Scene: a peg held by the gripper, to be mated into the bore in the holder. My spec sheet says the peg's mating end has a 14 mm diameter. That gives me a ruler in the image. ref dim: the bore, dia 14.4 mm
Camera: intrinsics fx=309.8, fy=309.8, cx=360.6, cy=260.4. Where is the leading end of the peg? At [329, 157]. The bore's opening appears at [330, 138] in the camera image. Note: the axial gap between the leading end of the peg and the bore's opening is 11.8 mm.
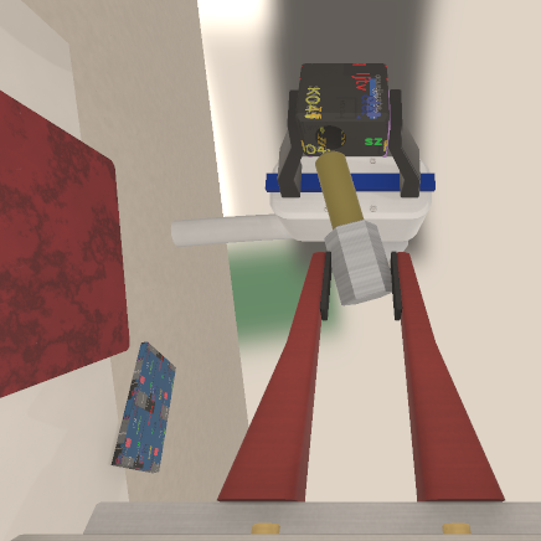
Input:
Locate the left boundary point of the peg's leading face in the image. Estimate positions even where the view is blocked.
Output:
[318, 159]
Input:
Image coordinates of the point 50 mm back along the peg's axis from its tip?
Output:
[359, 263]
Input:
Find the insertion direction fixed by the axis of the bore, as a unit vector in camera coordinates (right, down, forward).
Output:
[0.00, -0.91, 0.41]
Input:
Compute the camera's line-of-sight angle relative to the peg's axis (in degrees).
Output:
58°
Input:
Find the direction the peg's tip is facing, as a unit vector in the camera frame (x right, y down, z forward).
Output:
[-0.27, -0.94, 0.22]
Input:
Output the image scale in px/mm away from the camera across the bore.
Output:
1.7
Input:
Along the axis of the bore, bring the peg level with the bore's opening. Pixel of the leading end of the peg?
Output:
[330, 137]
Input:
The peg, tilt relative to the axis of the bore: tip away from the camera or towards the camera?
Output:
Towards
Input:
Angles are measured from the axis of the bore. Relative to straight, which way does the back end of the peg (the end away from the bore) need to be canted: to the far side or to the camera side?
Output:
Camera side
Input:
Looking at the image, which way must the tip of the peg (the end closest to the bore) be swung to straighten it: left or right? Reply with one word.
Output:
right
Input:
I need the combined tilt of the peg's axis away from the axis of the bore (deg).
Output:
19°
